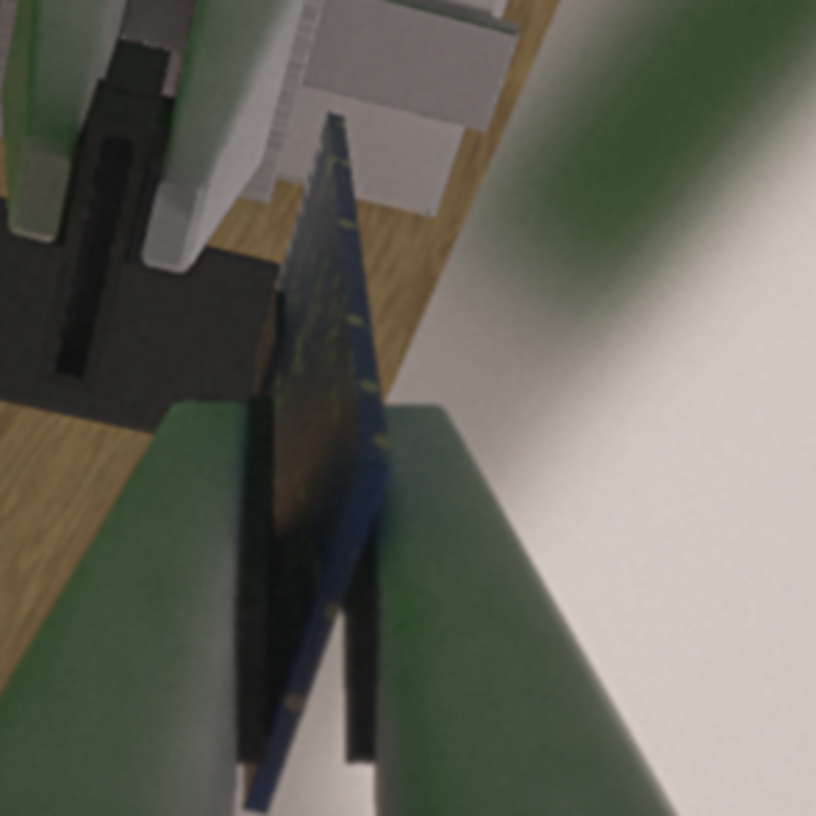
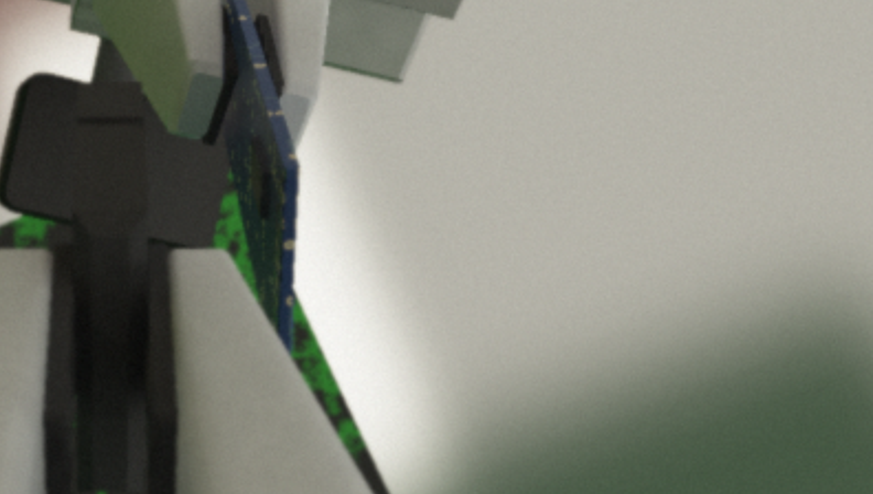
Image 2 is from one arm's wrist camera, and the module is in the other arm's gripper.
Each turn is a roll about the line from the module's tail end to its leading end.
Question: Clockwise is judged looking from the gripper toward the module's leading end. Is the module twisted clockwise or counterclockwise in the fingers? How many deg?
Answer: 16 degrees clockwise

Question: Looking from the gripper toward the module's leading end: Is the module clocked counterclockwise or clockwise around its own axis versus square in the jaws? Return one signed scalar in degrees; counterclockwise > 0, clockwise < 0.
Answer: -16

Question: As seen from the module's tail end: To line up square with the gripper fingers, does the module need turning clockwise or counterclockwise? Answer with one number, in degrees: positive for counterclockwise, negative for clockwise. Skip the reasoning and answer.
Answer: 16
